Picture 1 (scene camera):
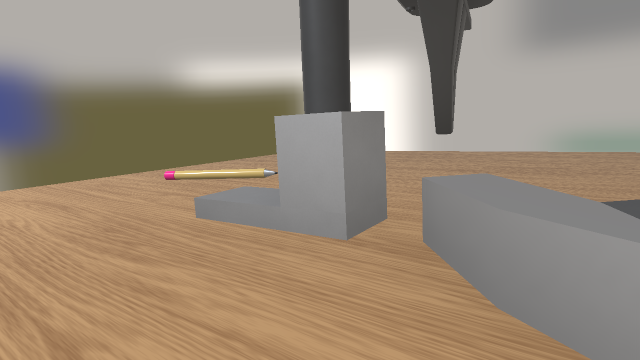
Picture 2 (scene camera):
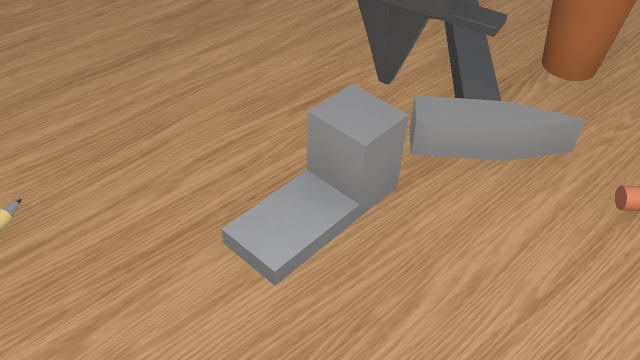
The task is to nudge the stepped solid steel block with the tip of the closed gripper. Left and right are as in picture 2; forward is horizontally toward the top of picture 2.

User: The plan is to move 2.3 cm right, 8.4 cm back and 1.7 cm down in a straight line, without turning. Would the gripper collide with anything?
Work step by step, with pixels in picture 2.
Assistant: Path of the gripper's tip: (386, 81) to (432, 185)
Height above the table: 4.8 cm to 3.1 cm
After 5.5 cm, a finger hits the stepped solid steel block at (397, 109).
Answer: Yes.
